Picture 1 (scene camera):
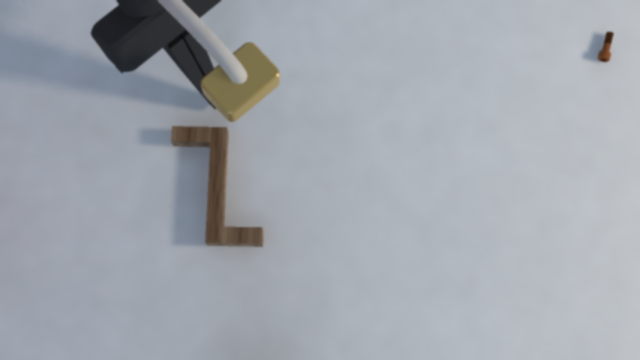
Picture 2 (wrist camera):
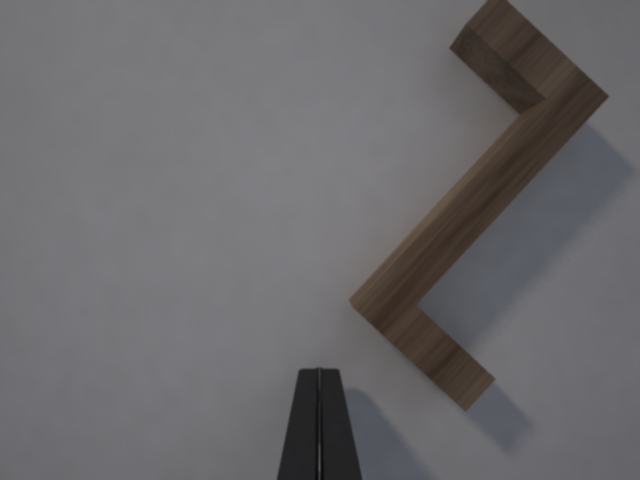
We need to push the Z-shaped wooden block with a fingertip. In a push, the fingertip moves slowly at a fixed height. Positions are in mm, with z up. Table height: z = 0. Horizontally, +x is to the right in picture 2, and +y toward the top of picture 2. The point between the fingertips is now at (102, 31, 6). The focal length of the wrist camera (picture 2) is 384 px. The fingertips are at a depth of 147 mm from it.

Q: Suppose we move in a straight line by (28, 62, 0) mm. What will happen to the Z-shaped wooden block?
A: It slides, and turns clockwise by about 15° (seen from above).

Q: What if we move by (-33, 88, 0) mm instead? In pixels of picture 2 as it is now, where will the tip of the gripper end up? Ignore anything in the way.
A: (232, 142)

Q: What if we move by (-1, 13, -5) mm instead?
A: (315, 336)
